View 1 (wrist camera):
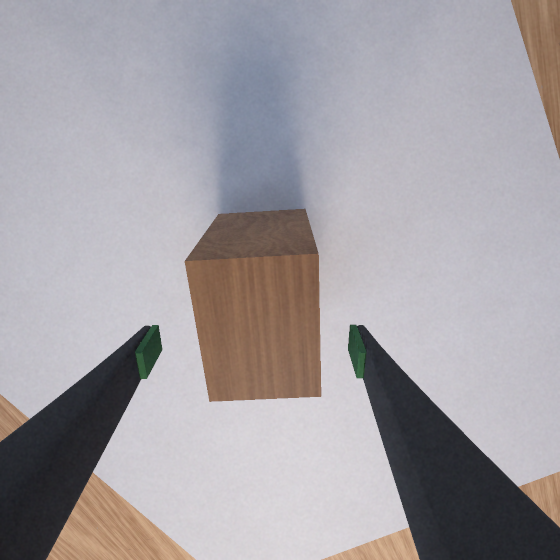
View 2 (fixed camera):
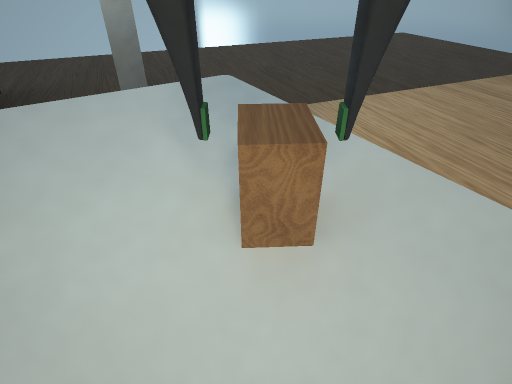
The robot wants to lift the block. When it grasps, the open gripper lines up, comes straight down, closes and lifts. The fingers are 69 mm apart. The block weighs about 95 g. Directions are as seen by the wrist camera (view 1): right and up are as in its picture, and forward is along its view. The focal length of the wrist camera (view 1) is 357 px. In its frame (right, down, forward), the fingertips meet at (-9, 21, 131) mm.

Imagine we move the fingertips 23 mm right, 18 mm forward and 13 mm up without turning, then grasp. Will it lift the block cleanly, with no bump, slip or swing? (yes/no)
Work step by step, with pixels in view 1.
Open fingertips: (230, 298) and (395, 298)
Their height above the table: 38 mm
Way in: a finger hits the block at (215, 347).
Answer: no

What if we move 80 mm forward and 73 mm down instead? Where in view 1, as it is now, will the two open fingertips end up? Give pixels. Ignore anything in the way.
(206, 439) and (322, 439)

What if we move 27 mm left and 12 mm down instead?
(86, 369) and (274, 369)

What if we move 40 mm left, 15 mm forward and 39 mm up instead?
(76, 235) and (244, 235)

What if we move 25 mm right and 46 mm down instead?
(228, 461) and (416, 461)

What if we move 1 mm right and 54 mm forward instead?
(196, 320) and (329, 320)

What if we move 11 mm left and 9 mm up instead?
(130, 312) and (318, 312)

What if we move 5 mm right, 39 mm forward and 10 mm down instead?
(199, 344) and (343, 343)
